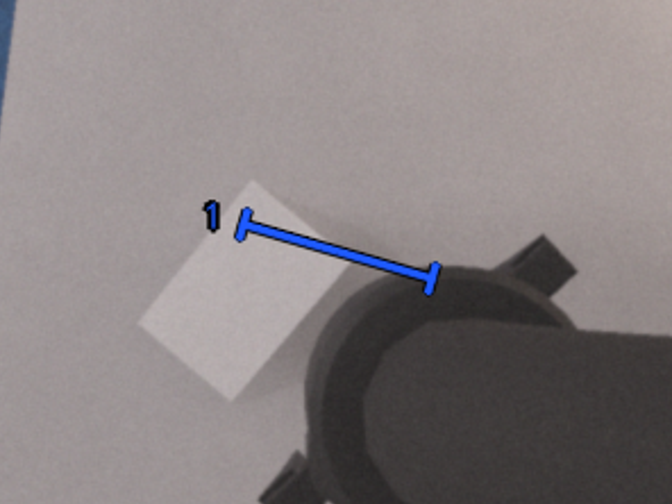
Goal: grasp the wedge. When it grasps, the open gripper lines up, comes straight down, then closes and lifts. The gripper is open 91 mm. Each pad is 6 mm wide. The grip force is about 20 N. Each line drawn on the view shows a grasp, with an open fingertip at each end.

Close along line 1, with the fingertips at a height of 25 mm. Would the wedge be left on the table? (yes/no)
yes
